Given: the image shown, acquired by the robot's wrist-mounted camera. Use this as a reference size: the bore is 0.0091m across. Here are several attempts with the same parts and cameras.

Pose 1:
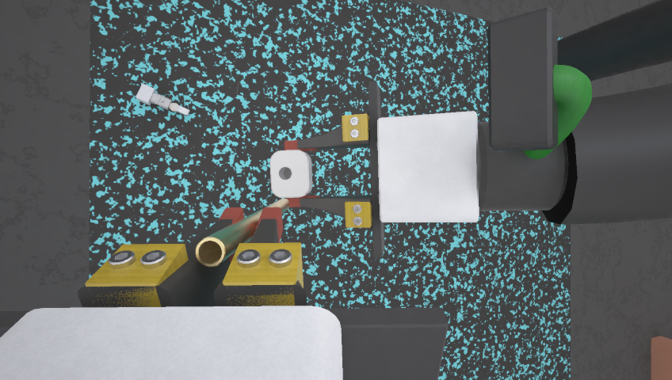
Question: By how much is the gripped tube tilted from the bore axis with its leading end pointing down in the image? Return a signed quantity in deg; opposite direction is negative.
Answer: 0
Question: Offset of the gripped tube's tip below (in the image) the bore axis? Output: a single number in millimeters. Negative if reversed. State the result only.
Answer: 21.2
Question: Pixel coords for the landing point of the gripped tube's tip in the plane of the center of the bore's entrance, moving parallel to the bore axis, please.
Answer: [286, 203]

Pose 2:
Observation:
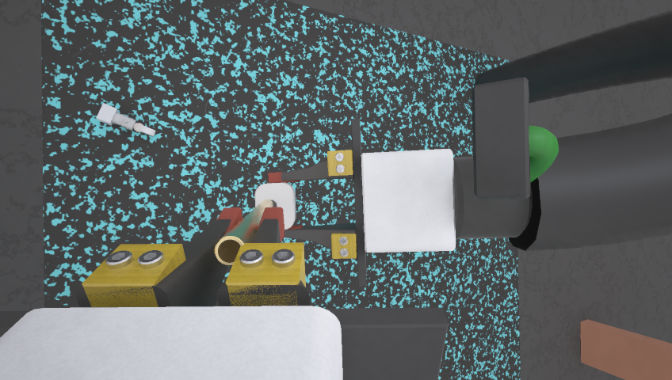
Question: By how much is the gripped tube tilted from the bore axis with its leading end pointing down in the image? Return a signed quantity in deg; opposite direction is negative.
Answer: 0
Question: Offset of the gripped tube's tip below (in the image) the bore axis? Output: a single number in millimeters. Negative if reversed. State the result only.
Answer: -1.7
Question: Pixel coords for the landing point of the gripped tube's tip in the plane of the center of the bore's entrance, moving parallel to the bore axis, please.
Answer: [268, 204]

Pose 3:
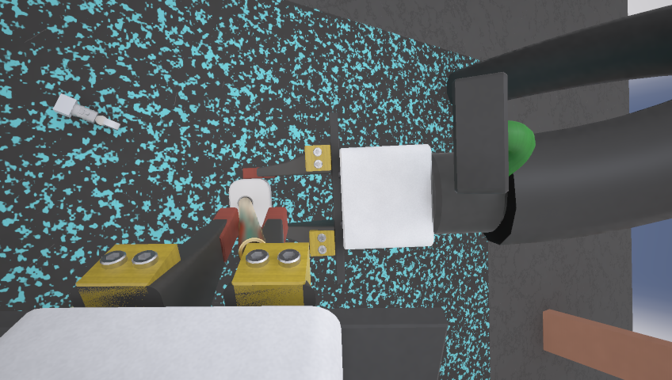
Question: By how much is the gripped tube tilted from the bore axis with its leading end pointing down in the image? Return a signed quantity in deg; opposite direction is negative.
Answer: 0
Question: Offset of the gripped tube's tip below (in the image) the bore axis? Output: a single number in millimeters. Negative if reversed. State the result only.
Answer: 0.0
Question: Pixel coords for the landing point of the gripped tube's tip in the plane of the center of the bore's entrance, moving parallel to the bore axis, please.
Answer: [245, 203]

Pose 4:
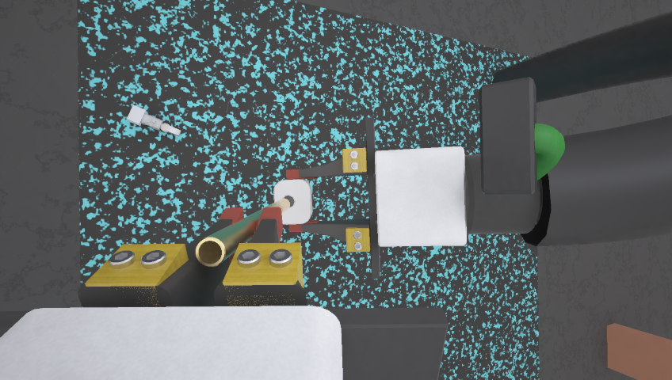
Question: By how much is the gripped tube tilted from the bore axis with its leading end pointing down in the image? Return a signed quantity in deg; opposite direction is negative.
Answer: 0
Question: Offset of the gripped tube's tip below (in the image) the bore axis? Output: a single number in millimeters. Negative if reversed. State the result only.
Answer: 0.0
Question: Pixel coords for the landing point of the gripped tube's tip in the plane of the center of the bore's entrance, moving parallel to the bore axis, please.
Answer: [288, 201]
